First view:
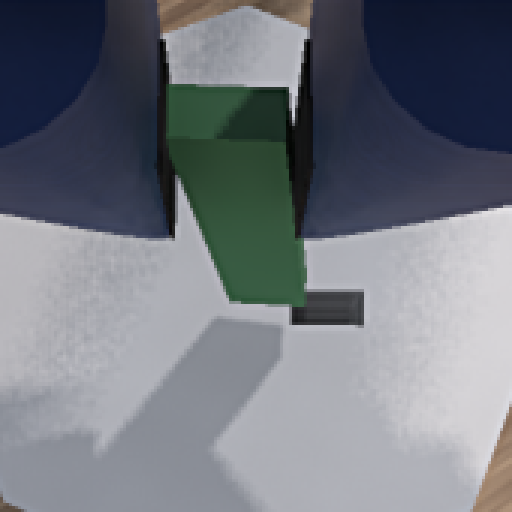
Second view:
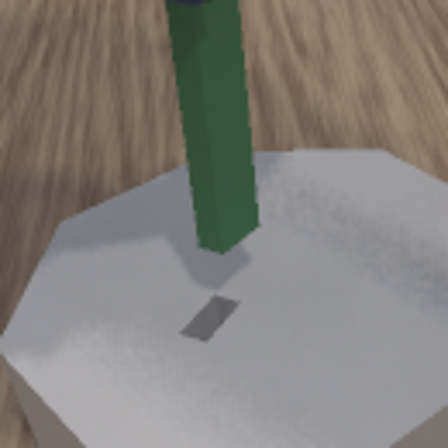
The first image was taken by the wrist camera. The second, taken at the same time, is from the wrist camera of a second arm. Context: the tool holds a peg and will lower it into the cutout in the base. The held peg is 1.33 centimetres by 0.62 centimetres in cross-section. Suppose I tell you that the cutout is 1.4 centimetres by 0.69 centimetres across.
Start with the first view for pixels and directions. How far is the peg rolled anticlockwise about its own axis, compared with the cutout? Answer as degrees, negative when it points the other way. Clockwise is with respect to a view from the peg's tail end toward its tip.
-3.7

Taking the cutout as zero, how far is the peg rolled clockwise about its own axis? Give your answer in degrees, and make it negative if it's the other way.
3.7

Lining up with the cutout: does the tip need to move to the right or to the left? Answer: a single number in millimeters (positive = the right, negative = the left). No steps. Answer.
11.8
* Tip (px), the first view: (268, 288)
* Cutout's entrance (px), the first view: (327, 307)
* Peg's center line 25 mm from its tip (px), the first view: (257, 244)
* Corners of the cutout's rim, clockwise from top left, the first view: (291, 289), (364, 291), (364, 326), (290, 324)
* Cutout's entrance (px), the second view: (210, 318)
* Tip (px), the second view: (229, 236)
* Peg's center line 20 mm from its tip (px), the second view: (219, 150)
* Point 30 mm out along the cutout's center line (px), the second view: (185, 200)
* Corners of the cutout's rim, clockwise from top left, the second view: (214, 295), (241, 302), (206, 342), (179, 334)
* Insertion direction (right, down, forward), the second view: [0.05, 0.73, 0.68]
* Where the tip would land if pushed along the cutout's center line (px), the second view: (238, 286)
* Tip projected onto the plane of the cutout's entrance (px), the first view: (266, 307)
